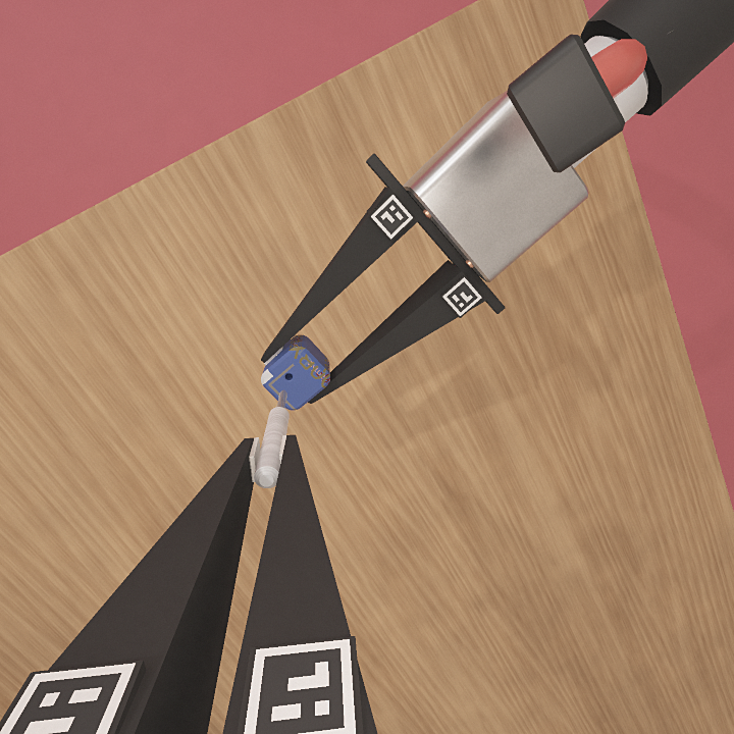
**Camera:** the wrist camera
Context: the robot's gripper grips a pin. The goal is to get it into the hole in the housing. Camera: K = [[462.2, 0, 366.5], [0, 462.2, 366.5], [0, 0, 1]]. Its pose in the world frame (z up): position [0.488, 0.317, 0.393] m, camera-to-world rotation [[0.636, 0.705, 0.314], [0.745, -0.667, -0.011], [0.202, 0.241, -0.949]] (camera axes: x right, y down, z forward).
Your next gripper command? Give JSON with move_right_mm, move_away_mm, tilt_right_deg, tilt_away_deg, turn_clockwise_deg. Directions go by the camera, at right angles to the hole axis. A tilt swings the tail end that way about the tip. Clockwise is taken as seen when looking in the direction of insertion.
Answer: {"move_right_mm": 1.1, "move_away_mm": 3.3, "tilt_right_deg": 0, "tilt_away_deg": 0, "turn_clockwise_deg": 0}
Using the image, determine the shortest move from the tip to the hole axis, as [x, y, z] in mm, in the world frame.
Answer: [2.9, -1.9, -0.2]
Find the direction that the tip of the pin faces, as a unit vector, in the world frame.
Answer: [0.01, 0.13, -0.99]
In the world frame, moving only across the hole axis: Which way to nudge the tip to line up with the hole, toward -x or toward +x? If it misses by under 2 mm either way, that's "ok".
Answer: +x
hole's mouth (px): (288, 377)
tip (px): (284, 390)
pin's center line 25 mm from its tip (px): (280, 410)
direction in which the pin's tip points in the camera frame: [-0.10, -0.32, 0.94]
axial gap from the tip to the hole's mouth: 28.2 mm
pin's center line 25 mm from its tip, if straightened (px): (280, 410)
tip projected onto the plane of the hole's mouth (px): (287, 371)
